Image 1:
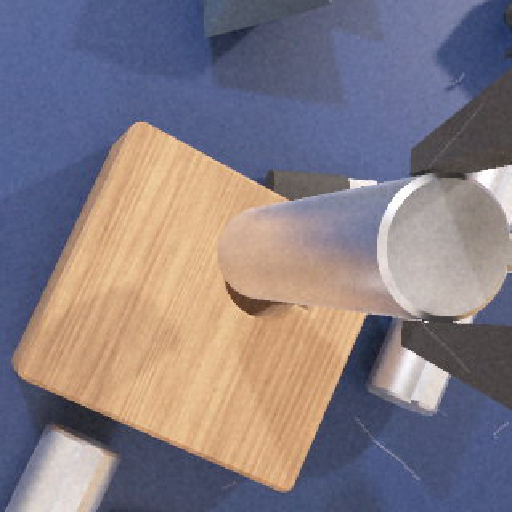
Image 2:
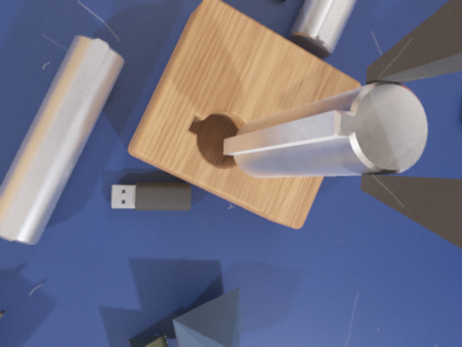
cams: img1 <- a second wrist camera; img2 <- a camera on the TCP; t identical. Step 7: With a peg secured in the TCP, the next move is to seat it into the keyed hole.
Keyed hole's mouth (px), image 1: (266, 274)
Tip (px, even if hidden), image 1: (259, 253)
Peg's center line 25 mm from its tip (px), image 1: (291, 252)
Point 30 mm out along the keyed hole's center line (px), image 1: (304, 271)
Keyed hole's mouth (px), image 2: (224, 139)
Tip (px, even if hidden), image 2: (258, 149)
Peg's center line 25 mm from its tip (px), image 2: (281, 145)
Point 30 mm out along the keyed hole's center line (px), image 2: (243, 136)
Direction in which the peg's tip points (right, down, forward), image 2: [-0.32, 0.02, 0.95]
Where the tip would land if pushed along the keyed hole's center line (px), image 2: (244, 149)
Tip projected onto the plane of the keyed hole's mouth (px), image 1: (236, 257)
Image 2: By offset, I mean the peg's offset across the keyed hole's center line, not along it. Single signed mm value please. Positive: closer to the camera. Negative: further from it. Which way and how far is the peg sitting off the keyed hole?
-9.8
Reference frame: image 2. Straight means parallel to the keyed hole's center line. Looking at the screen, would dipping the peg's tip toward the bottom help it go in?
No
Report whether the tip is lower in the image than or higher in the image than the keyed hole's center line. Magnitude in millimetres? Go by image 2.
6.2 mm lower
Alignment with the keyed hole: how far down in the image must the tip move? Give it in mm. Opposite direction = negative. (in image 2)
-6.2
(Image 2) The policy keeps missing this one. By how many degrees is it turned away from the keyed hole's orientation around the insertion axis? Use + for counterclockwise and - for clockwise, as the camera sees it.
22°
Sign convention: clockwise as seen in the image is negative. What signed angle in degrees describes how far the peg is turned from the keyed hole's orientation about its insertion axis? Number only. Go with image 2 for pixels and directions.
22
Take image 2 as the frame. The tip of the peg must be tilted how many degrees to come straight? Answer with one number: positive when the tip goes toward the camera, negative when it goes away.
-2°
